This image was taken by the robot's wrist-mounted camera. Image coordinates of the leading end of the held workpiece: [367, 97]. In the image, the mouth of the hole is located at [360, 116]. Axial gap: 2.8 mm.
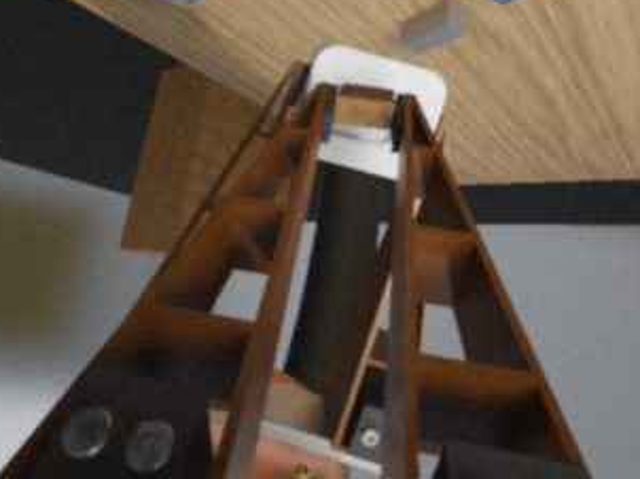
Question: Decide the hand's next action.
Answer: Tilt the held workpiece's back end 12° right, pivoting on its leading end. Roll it 10° clockwise, as seen from its back end. Move the held workpiece 6.8 mm down in the image. Then guide it straight in.
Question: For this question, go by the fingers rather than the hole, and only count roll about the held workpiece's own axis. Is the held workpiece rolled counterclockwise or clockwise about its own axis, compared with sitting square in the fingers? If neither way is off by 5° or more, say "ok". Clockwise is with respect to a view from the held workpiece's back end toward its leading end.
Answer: ok
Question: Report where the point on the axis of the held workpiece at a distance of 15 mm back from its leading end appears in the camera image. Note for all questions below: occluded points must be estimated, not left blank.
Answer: [365, 107]
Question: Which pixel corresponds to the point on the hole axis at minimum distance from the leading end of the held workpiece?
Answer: [361, 118]
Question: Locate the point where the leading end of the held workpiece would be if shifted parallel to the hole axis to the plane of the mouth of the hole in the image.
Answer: [366, 96]
